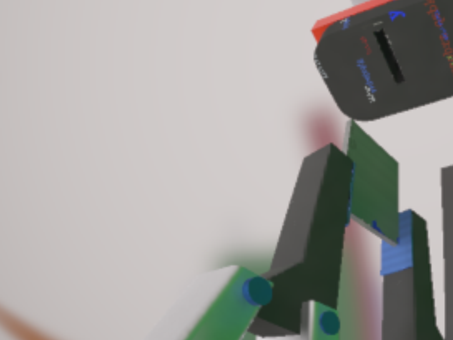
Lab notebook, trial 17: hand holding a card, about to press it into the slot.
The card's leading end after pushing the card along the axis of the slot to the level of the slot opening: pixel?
[383, 71]
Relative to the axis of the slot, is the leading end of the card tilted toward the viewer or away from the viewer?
toward
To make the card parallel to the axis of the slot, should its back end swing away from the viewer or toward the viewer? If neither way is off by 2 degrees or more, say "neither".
toward
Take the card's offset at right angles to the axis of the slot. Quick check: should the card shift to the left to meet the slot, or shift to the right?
It should shift to the right.
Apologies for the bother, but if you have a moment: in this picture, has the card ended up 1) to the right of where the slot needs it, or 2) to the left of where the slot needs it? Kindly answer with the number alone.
2
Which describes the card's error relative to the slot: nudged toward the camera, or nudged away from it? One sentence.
It's nudged away from the camera.
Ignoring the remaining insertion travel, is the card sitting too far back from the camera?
Yes.
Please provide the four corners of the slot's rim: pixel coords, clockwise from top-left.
[373, 32], [382, 29], [405, 81], [396, 84]
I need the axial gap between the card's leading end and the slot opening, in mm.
47.1
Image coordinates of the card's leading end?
[373, 142]
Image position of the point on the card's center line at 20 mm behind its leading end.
[370, 192]
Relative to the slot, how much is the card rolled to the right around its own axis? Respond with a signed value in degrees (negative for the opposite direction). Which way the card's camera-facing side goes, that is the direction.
-15
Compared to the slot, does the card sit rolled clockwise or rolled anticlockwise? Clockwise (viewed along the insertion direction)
anticlockwise
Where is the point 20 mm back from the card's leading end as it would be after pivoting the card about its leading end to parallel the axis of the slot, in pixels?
[367, 188]
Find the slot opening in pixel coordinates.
[390, 57]
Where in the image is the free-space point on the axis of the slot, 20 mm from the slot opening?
[387, 82]
